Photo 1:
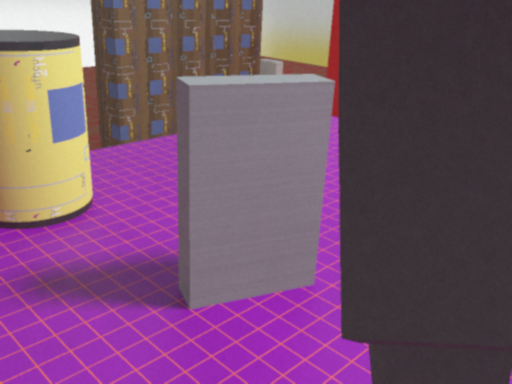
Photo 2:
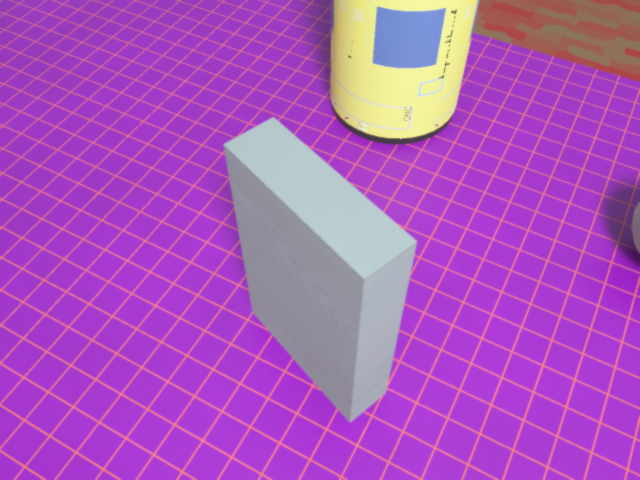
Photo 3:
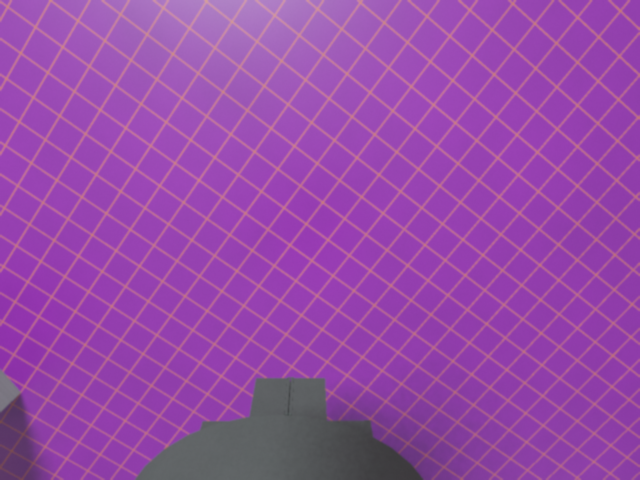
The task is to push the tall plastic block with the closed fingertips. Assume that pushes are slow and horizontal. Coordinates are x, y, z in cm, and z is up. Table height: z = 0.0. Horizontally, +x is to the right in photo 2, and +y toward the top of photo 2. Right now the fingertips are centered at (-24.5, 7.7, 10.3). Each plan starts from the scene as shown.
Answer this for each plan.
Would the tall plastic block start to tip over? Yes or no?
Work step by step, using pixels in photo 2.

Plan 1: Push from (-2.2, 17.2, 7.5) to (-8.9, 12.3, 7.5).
Center of mass: (315, 285)
Path: (459, 191) to (270, 305)
The push is 7.5 cm up, and the edge of the base is 1.2 cm past the center of mass.
Tipping takes table friction over about 0.2, and most tables have more.
Answer: Yes

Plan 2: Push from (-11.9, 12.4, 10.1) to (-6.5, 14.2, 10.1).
Center of mass: (315, 285)
Path: (160, 255) to (347, 207)
The push is 10.1 cm up, and the edge of the base is 1.0 cm past the center of mass.
Tipping takes table friction over about 0.1, and most tables have more.
Answer: Yes
